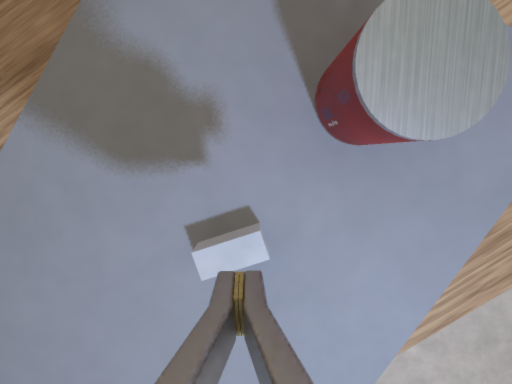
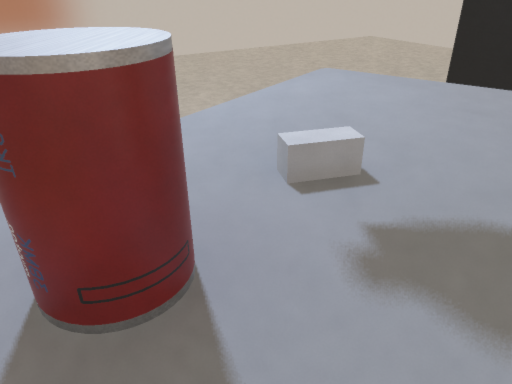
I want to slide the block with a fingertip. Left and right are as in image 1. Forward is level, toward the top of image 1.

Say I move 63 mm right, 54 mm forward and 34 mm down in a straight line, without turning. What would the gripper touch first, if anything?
Nothing
